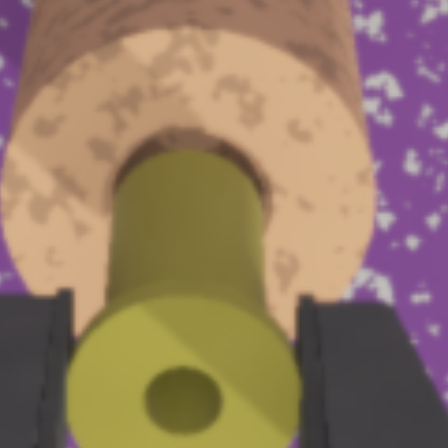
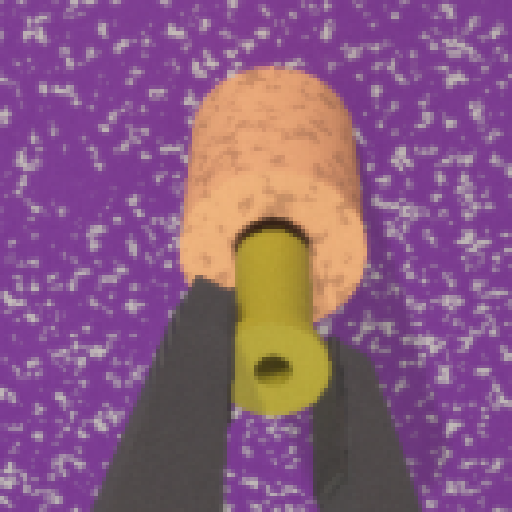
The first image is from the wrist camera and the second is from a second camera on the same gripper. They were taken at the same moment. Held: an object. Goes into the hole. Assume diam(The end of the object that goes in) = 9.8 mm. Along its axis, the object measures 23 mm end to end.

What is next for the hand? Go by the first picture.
It's lined up and straight, so guide it straight in.
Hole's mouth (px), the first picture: x=187, y=204
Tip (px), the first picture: x=187, y=219
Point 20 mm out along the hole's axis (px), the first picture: x=184, y=354
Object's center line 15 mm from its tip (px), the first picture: x=184, y=329
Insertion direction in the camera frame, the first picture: [0.02, -0.49, 0.87]
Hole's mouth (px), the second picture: x=273, y=252
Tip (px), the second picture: x=273, y=262
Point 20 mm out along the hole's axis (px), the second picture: x=273, y=341
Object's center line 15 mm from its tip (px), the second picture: x=272, y=328
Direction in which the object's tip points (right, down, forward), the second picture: [0.00, -0.47, 0.88]
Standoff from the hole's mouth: 2.3 mm
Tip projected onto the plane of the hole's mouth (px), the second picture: x=273, y=253
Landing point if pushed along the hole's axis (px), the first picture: x=187, y=204
